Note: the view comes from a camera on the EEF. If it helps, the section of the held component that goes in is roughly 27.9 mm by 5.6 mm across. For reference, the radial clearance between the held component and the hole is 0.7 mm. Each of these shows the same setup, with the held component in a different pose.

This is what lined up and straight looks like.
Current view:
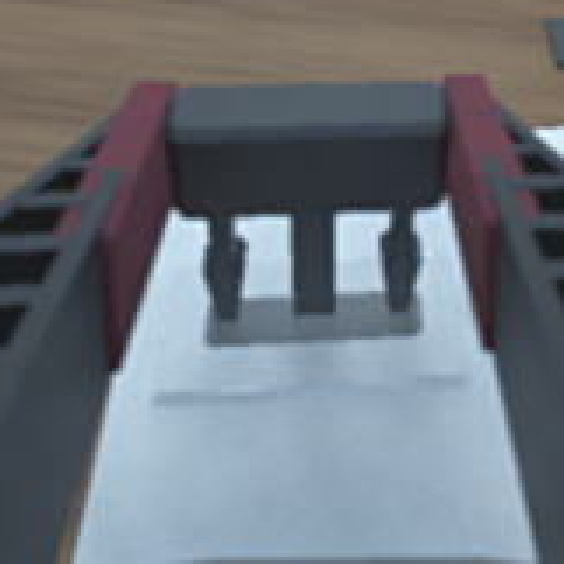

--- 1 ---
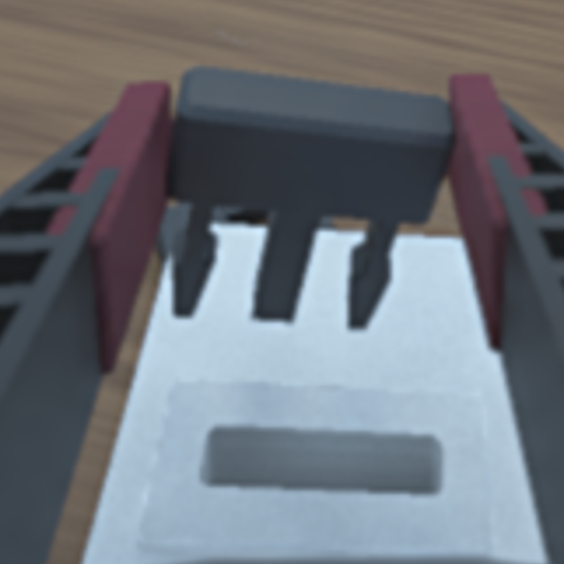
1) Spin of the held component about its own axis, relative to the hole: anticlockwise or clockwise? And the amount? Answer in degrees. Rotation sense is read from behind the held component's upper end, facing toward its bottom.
Anticlockwise, 4 degrees
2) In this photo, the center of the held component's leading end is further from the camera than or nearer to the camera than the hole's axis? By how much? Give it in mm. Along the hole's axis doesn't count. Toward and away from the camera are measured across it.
Further, 14.4 mm

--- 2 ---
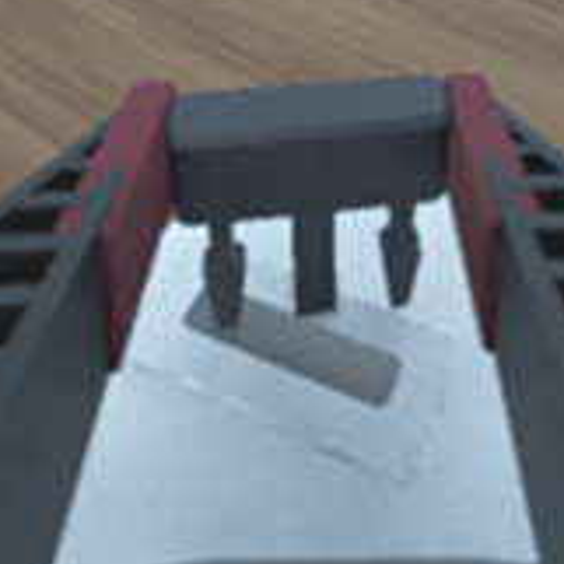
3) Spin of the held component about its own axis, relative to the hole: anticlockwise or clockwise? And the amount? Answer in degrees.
Anticlockwise, 30 degrees
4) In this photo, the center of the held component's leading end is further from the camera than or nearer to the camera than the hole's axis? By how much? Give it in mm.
Further, 4.9 mm

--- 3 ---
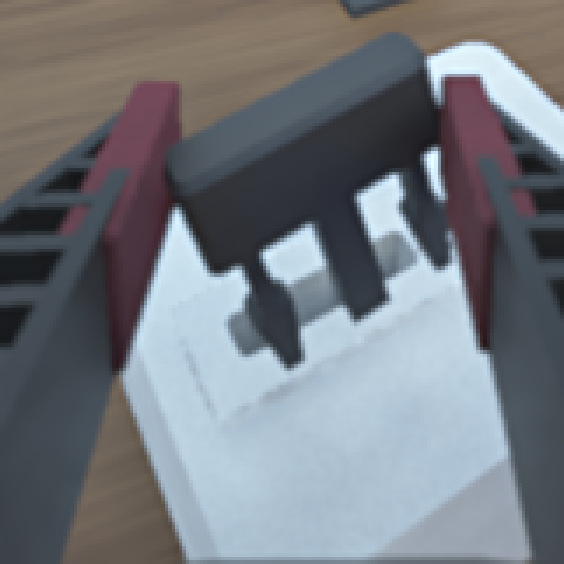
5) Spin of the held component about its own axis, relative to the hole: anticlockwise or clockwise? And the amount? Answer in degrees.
Clockwise, 3 degrees
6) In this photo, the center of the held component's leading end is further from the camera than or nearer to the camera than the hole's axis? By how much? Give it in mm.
Nearer, 8.4 mm

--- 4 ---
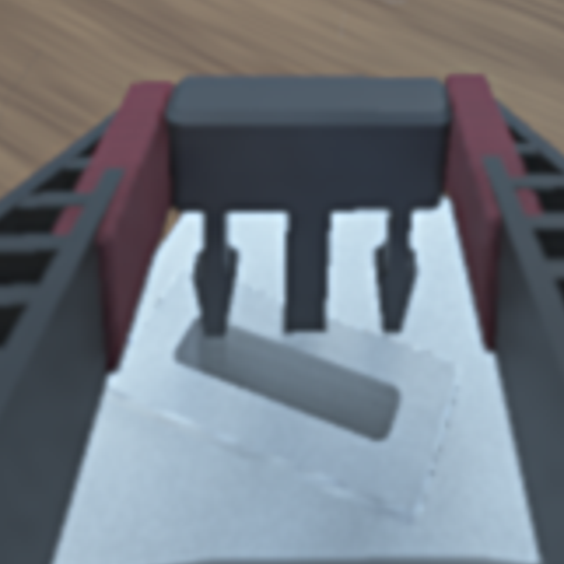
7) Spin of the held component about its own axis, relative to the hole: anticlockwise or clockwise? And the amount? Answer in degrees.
Anticlockwise, 23 degrees
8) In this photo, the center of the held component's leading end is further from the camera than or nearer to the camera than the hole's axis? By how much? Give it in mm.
Further, 5.4 mm

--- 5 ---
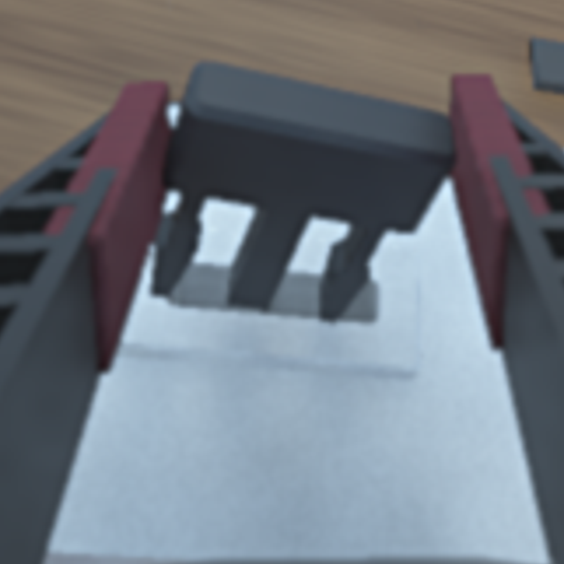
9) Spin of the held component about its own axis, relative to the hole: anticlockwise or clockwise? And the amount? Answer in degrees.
Anticlockwise, 4 degrees
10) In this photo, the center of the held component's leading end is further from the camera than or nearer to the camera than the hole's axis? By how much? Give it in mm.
Nearer, 3.7 mm

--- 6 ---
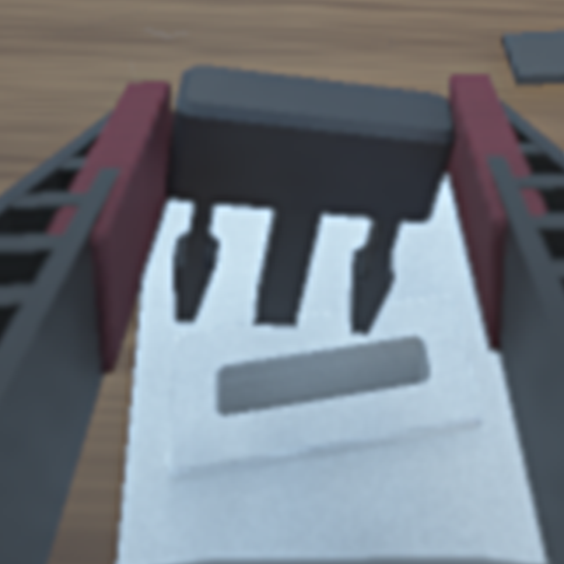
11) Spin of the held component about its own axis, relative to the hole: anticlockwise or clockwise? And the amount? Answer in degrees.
Clockwise, 6 degrees
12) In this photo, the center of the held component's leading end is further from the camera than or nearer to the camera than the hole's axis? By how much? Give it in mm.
Further, 1.4 mm

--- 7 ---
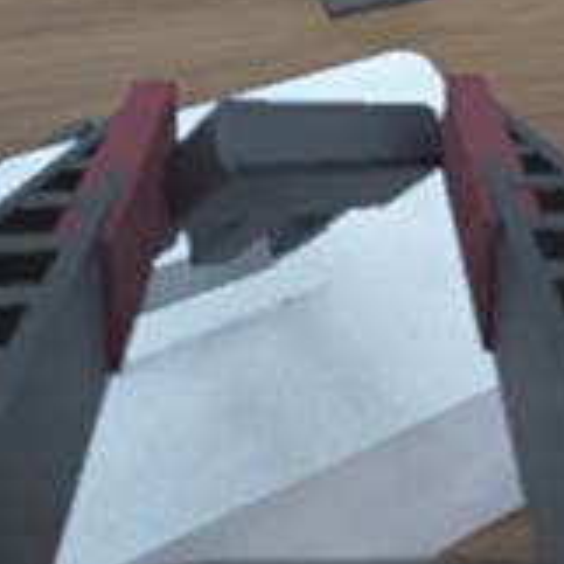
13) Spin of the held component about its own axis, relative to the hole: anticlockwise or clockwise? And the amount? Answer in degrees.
Clockwise, 1 degree
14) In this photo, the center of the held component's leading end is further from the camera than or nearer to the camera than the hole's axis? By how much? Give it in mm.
Nearer, 4.7 mm
